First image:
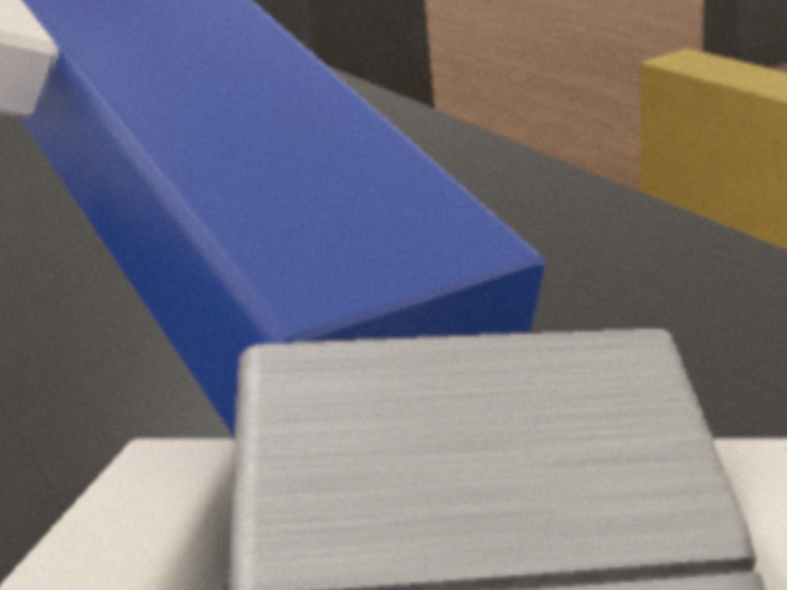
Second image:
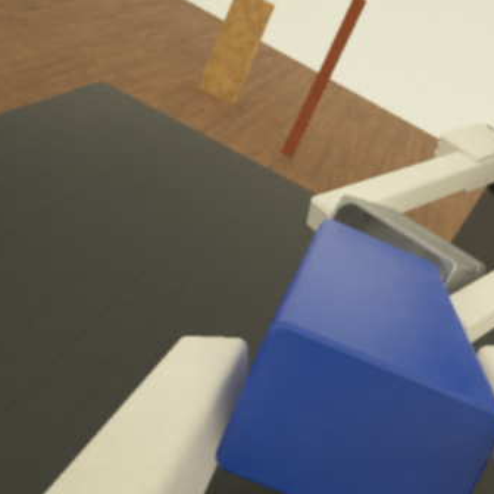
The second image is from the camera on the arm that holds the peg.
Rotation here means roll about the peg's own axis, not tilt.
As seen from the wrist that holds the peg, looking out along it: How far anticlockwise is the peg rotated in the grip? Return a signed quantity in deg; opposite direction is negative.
-22
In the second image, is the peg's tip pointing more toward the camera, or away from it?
away
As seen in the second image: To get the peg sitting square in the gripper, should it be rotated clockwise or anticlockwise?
anticlockwise
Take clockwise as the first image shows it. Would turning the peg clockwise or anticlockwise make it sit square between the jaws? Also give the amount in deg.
22 degrees clockwise
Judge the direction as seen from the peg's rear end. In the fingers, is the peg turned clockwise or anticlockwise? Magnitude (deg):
22 degrees clockwise
